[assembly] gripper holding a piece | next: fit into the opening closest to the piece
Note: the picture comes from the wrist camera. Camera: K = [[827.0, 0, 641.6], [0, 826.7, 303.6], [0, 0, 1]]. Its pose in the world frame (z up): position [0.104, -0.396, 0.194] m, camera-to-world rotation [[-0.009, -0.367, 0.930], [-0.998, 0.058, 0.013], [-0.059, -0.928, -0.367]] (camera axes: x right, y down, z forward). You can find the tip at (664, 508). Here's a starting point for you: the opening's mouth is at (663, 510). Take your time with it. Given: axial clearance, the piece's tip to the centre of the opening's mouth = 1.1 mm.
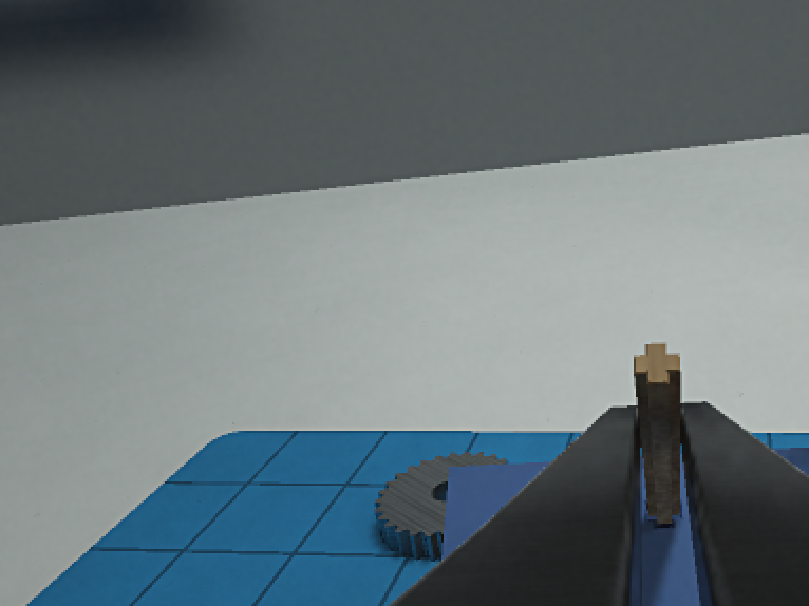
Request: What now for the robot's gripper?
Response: It's lined up and straight, so guide it straight in.
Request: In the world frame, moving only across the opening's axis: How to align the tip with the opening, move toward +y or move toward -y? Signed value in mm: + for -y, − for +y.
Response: -0.2
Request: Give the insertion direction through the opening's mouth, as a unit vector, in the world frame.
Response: [0.61, 0.00, -0.80]
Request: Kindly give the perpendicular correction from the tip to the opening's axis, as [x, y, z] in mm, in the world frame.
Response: [0.0, 0.2, 0.0]
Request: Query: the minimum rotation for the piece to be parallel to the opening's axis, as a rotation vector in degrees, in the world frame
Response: [0, -1, 0]
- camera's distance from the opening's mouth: 19.8 cm
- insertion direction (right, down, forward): [0.04, 0.52, 0.86]
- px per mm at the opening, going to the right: 4.3
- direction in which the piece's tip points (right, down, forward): [0.04, 0.53, 0.85]
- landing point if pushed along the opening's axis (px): (664, 510)
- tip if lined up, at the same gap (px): (663, 508)
